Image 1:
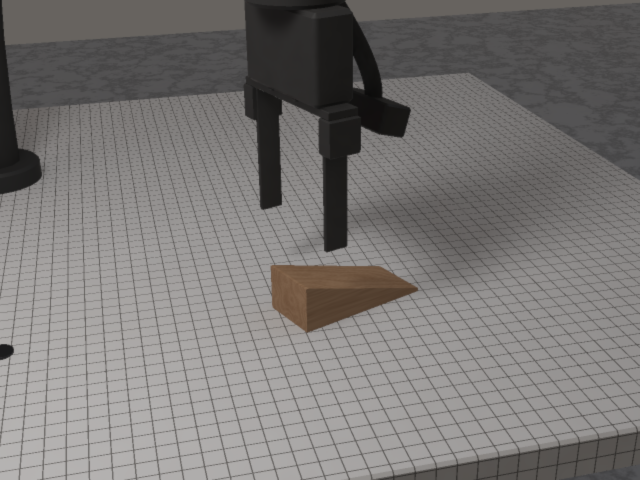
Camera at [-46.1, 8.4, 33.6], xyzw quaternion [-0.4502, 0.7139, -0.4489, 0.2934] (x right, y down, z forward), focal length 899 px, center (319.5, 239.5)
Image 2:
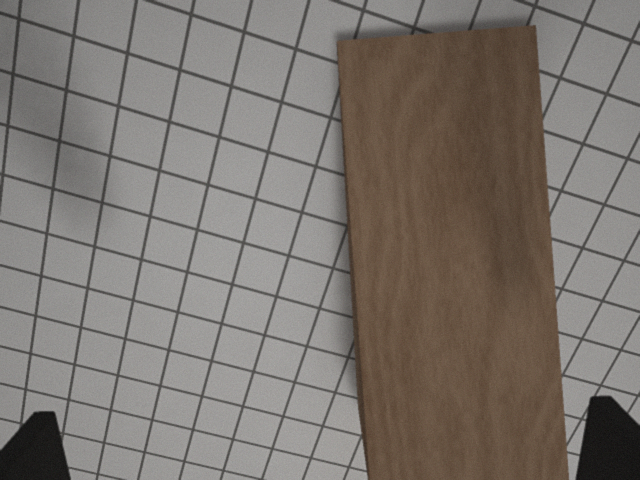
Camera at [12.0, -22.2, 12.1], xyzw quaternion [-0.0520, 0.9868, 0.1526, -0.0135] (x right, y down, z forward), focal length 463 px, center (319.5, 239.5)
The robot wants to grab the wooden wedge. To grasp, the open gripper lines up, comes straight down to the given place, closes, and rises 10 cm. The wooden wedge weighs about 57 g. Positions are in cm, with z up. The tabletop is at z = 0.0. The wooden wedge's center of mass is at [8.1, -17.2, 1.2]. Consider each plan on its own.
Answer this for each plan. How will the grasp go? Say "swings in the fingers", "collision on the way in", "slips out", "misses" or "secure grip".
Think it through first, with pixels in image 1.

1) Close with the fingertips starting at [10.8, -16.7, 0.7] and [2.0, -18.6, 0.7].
Open fingertips: [309, 283] and [385, 329]
Their height above the table: 0.7 cm
Way in: clear.
The fingers overlap it by 2.0 cm from their tips.
Width at the pads: 4.6 cm
Once gripped, the pads press on it head-on.
Weight: about 57 g
Center of mass: [330, 290], 0.1 cm horizontally from the middle of where it's gripped
The pads can hold that.
Answer: secure grip

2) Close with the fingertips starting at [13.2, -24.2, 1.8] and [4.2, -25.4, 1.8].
Open fingertips: [379, 240] and [450, 282]
Their height above the table: 1.8 cm
Way in: clear.
Between the pads: nothing. They close 1.4 cm short of it.
Answer: misses
